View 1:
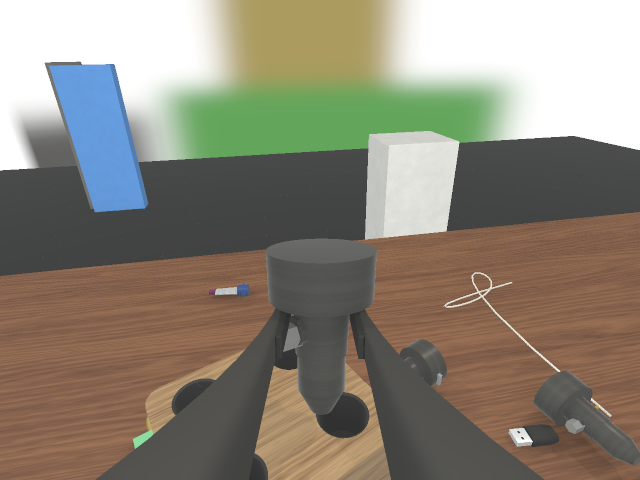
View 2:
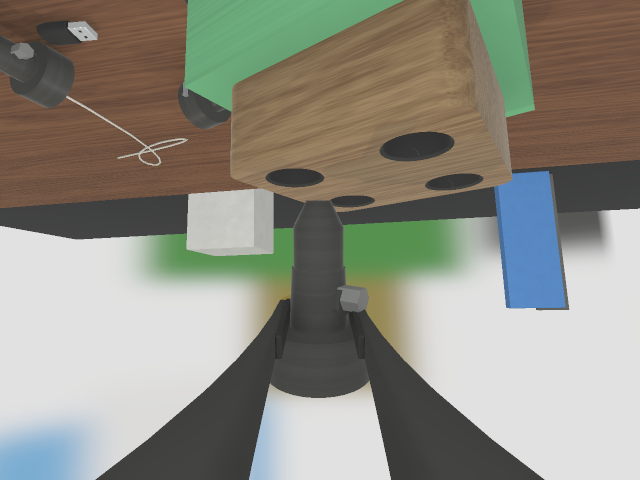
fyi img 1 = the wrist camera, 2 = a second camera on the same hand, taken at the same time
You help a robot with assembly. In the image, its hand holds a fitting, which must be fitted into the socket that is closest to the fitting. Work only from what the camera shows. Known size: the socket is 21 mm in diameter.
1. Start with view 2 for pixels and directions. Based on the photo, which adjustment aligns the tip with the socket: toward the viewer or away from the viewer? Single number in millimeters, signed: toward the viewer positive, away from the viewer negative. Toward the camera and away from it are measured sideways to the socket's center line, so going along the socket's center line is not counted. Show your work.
View 2: tip at x=318, y=200, socket at x=295, y=178
View 1: tip at x=321, y=407, socket at x=342, y=413
Let g be the gap along the axis, d the offset away from view 2's camera, and s the offset to the right in view 2
s ≈ 8.7 mm
In view 2 it looks 8.0 mm out along the axis: 0.95 g + 0.32 d - 0.01 s = 8.0
In view 1 it looks 2.0 mm out along the axis: 0.62 g + 0.78 d - 0.03 s = 2.0
Solving: g = 10.3 mm, d = -5.3 mm
=> -5.3

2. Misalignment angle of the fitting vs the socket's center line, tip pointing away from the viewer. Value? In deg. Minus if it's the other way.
-15
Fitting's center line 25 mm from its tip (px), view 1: x=321, y=350
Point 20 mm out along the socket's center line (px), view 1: x=342, y=379
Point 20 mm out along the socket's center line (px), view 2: x=295, y=229
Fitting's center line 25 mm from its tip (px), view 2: x=318, y=267
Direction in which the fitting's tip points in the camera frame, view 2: [0.00, -0.99, -0.10]
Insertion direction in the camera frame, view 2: [-0.02, -0.99, 0.16]
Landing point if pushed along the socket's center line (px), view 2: x=317, y=173
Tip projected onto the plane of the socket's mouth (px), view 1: x=321, y=424
